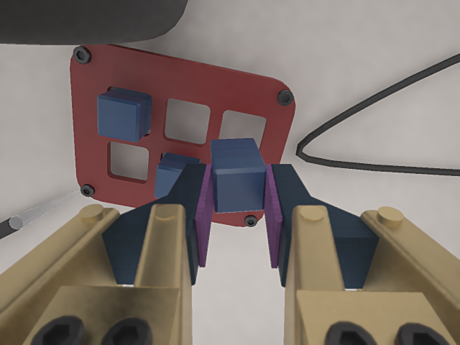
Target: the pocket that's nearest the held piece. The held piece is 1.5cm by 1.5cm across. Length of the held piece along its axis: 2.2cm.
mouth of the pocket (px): [241, 134]
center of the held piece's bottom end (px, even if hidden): [232, 157]
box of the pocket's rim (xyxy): [216, 109, 268, 158]
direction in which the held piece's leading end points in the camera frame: [-0.10, -0.50, 0.86]
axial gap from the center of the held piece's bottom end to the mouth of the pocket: 17 mm
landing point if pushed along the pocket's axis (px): [233, 141]
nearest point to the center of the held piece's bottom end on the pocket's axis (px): [241, 150]
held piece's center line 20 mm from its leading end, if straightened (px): [229, 184]
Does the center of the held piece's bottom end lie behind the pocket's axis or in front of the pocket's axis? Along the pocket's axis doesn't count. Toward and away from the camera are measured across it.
behind
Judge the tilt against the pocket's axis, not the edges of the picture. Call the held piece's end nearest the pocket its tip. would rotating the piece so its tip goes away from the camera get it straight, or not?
yes
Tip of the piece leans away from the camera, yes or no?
No
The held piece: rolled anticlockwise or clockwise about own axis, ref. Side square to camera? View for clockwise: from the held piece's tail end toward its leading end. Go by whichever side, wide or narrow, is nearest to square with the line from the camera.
clockwise
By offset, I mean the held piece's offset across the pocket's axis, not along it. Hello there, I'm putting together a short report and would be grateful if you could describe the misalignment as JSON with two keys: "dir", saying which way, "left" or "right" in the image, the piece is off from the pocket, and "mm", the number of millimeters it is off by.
{"dir": "left", "mm": 3}
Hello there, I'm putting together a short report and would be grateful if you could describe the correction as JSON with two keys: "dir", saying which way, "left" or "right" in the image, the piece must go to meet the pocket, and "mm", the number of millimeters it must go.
{"dir": "right", "mm": 3}
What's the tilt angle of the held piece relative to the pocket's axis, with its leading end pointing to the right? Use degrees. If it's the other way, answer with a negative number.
-8.5
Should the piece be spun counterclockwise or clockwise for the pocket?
Clockwise
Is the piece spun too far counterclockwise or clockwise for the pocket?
Counterclockwise
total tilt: 9.3 degrees
